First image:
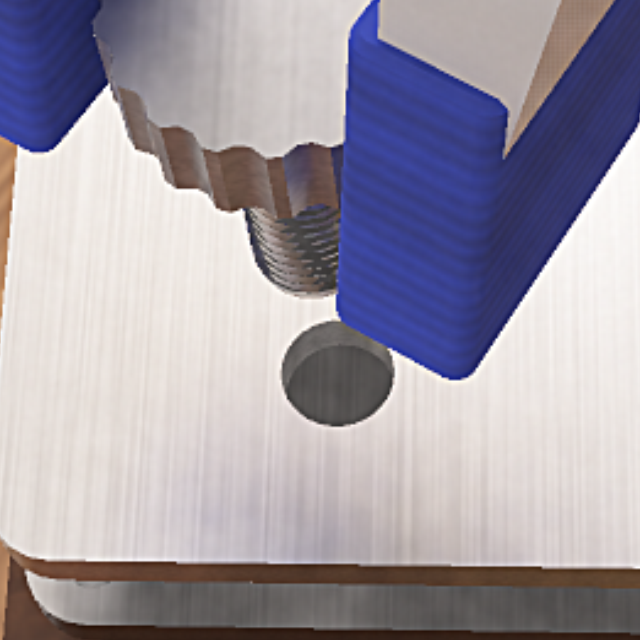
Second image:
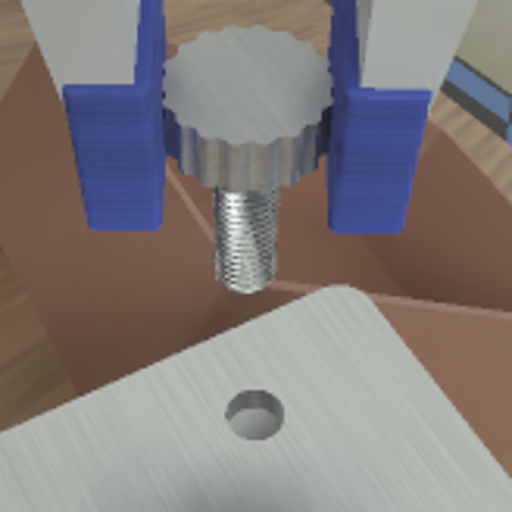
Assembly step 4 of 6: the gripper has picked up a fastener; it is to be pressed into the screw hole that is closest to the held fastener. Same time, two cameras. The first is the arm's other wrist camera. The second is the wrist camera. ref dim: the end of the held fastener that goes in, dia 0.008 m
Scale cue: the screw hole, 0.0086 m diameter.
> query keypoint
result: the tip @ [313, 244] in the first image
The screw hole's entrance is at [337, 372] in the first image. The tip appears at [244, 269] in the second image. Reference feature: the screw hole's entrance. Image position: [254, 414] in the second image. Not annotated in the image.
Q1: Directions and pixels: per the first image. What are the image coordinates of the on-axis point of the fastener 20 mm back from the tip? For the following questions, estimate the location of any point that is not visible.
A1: [290, 101]

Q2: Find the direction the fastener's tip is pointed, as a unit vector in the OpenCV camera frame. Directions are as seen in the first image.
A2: [0.07, 0.43, 0.90]

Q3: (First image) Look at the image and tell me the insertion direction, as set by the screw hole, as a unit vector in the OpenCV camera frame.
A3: [0.07, 0.43, 0.90]

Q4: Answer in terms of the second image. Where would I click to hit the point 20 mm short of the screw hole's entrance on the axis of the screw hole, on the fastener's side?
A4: [257, 333]

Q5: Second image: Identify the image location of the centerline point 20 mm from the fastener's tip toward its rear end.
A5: [246, 161]

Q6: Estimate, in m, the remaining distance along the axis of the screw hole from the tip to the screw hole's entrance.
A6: 0.0304 m

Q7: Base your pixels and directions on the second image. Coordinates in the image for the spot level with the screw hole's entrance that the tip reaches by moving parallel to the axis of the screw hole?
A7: [243, 400]

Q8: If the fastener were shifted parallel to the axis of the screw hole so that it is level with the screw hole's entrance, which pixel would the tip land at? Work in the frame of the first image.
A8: [340, 409]

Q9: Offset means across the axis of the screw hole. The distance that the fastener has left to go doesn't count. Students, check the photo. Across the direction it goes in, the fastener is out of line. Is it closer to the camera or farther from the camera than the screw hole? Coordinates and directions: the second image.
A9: Farther

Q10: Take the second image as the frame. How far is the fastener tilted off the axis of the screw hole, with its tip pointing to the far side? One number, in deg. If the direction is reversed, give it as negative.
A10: 0

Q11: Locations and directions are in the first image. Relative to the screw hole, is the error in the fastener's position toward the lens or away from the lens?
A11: Toward the lens
